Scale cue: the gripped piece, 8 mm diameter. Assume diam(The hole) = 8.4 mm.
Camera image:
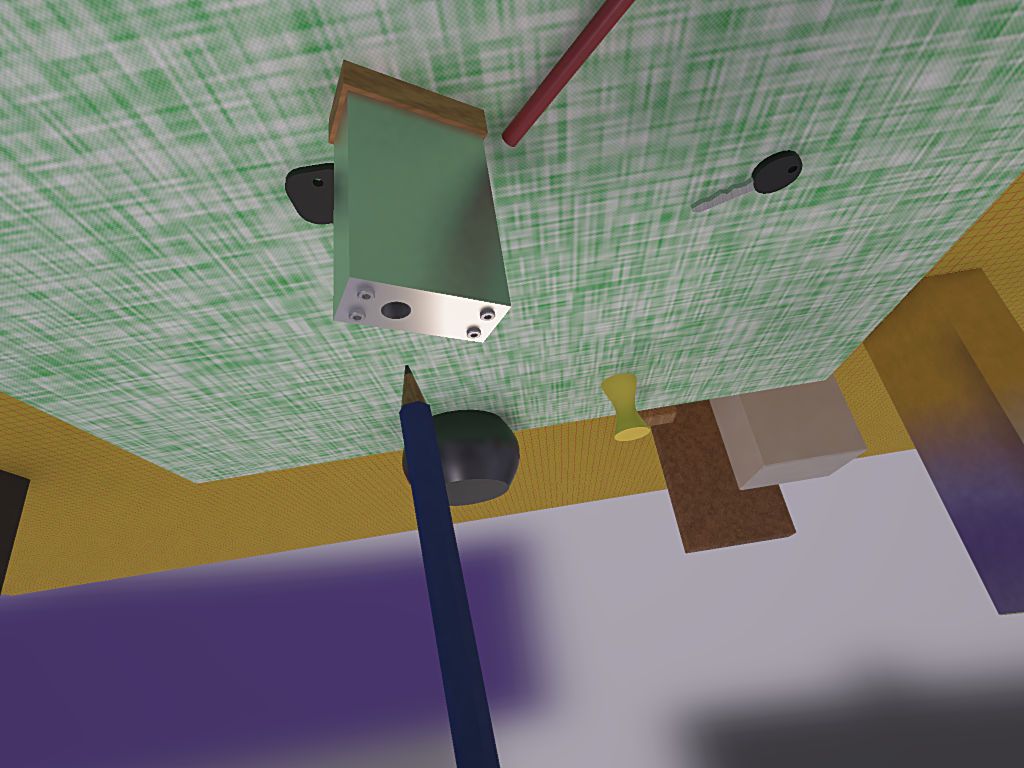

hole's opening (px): x=396, y=310
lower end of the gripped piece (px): x=406, y=365
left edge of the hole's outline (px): x=380, y=311
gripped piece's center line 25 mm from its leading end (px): x=422, y=451
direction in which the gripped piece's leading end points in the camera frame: [-0.24, -0.85, 0.47]
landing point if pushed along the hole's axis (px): x=403, y=306
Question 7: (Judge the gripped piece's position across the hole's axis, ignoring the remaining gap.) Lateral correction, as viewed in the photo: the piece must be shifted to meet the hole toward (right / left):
Left
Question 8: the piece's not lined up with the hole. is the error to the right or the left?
to the right
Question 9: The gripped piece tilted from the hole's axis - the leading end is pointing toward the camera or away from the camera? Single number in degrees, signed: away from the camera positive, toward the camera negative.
+2
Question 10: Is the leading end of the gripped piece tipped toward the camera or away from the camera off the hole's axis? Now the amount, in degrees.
away, 2°
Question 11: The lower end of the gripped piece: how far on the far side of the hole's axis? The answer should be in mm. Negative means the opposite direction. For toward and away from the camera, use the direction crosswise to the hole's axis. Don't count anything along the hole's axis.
-2.0
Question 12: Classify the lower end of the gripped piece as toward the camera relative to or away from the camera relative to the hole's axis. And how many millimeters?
toward, 2.0 mm
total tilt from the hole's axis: 6°
